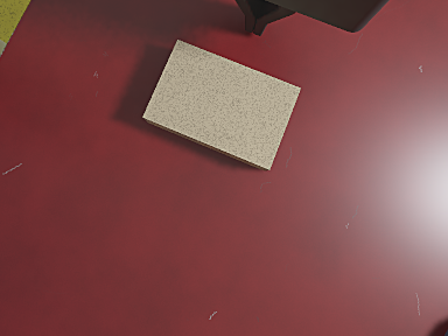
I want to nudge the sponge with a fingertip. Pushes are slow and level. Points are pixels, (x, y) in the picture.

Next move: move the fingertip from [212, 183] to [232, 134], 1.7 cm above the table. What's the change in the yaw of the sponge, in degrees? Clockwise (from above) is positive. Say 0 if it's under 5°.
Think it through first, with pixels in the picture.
In the picture, it goes mostly up.
The center of mass is at [221, 106].
The push's line passes right of the center of mass.
Pushing up, right of the center of mass, turns it counterclockwise.
Answer: -11
